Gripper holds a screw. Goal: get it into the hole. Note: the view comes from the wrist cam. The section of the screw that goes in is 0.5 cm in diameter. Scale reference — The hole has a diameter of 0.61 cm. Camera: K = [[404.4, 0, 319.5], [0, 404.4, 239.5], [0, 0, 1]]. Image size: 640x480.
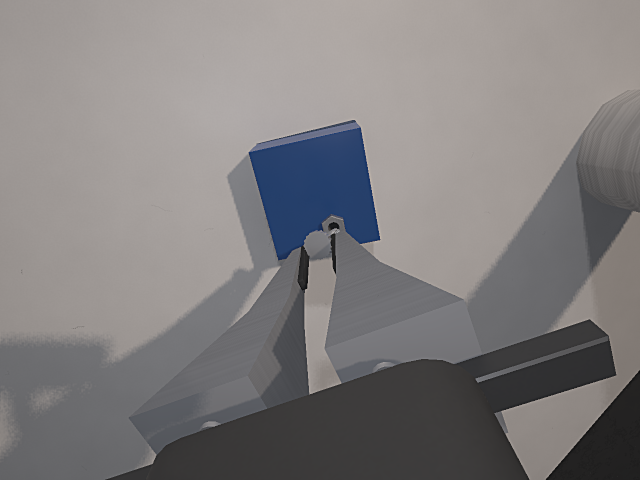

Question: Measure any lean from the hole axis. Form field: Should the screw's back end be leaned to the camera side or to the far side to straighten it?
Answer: The back end should be leaned 12.2° to the far side.

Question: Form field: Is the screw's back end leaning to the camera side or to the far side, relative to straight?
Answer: The back end leans 12.2° to the camera side.

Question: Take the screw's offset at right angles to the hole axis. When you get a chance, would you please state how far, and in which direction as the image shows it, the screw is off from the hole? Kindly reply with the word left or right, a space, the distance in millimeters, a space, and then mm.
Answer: right 0.8 mm

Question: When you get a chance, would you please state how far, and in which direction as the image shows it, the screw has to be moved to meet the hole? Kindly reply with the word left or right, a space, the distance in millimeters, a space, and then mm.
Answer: left 0.8 mm

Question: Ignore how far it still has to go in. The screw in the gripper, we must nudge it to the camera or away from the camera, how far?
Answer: Away from the camera, 1.8 mm.

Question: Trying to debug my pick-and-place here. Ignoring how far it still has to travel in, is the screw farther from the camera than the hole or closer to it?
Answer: Closer

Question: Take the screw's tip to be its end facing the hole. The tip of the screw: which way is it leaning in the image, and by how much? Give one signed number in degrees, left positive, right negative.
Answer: -14.8°
